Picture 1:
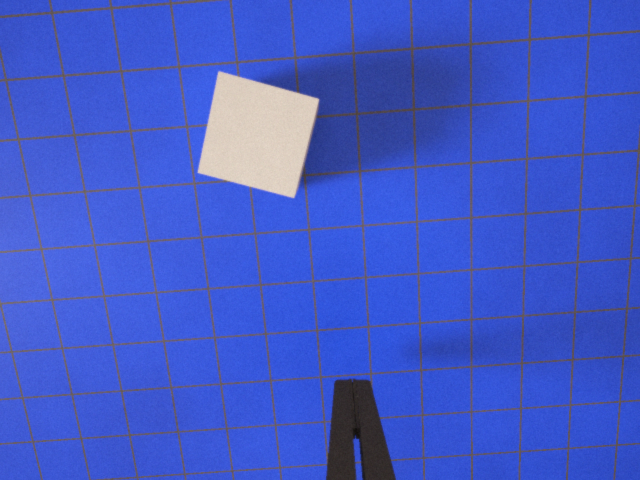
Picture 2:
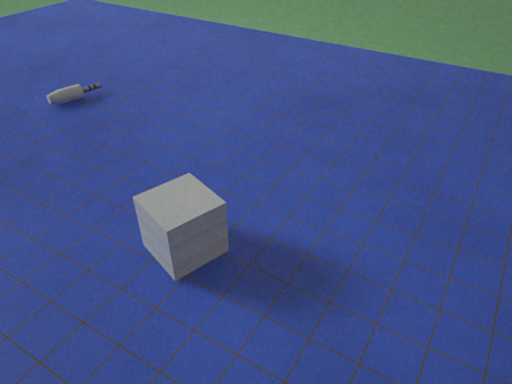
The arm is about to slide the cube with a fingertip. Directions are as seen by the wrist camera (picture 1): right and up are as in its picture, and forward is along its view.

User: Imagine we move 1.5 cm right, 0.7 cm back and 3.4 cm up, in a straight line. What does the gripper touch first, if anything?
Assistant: Nothing

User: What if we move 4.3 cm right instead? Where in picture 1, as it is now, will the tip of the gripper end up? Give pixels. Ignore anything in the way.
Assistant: [497, 384]

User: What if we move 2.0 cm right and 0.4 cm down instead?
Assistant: [417, 396]
